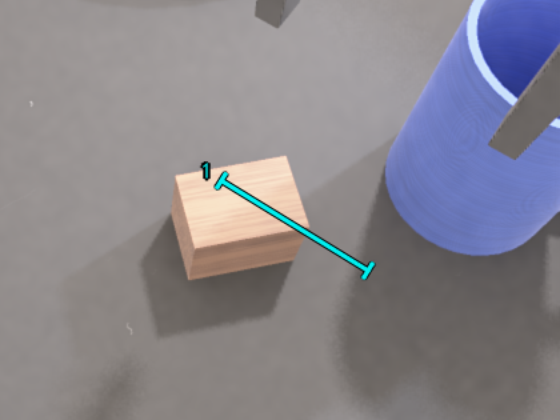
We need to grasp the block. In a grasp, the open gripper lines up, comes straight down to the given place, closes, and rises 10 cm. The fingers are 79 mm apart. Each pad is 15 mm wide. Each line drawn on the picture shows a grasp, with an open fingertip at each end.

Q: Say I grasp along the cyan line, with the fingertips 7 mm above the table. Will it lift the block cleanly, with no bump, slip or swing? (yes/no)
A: no
